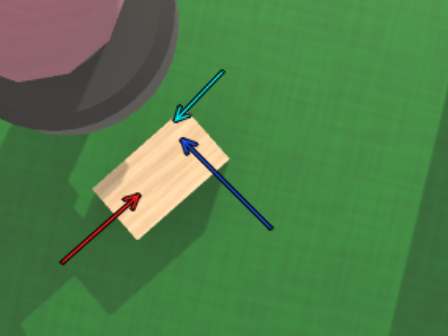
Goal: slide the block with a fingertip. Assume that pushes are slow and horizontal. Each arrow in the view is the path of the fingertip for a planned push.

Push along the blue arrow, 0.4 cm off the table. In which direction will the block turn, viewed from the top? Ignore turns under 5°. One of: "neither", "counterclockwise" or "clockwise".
counterclockwise
